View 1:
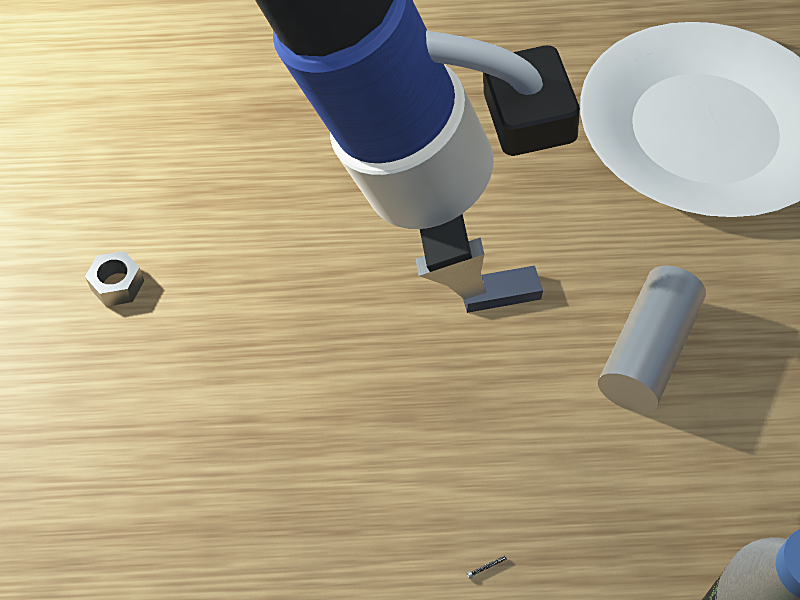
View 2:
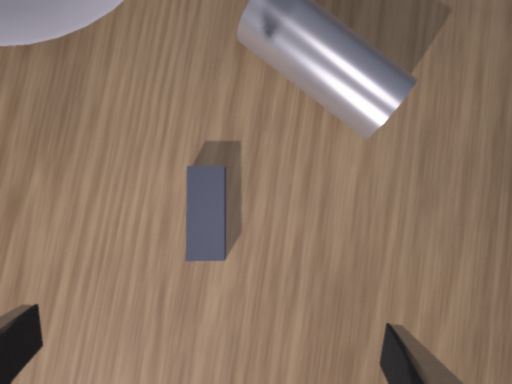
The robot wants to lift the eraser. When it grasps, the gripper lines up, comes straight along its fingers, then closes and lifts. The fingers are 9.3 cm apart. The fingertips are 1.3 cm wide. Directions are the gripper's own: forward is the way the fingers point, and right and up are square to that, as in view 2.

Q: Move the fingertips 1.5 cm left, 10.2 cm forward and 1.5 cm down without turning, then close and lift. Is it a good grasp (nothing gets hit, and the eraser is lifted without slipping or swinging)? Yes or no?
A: Yes
